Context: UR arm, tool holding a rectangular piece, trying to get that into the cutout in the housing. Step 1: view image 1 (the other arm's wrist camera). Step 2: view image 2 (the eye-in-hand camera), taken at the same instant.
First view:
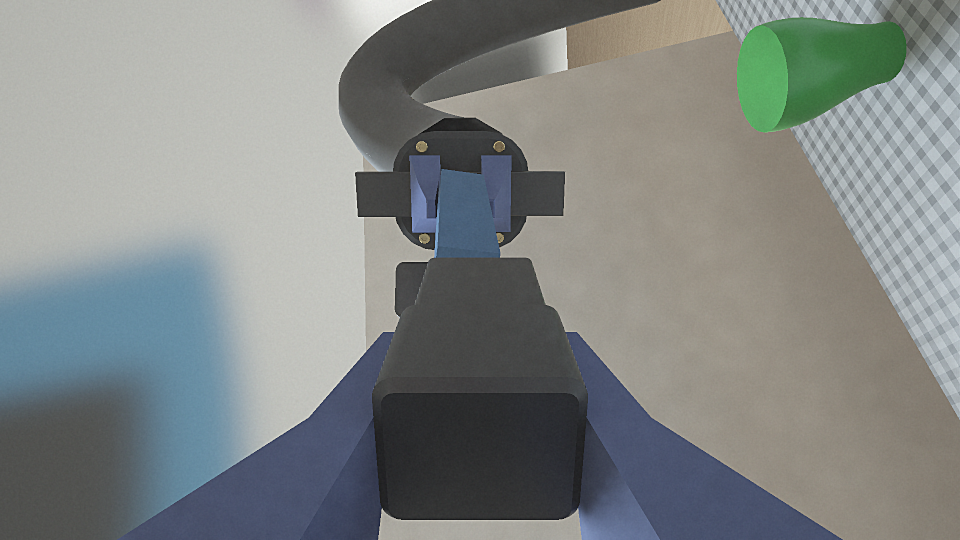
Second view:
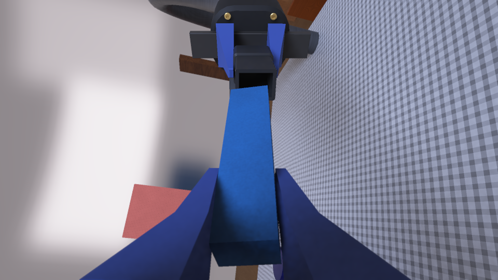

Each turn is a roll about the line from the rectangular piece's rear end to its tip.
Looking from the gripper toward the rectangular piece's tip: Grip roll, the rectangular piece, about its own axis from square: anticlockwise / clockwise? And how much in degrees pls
Anticlockwise, 8 degrees
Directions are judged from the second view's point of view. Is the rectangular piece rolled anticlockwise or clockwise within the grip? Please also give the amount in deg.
Anticlockwise, 8 degrees
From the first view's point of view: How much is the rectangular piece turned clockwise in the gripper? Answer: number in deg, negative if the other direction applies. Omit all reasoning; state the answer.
8
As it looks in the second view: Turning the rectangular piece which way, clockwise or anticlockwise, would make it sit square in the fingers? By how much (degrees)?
Clockwise, 8 degrees
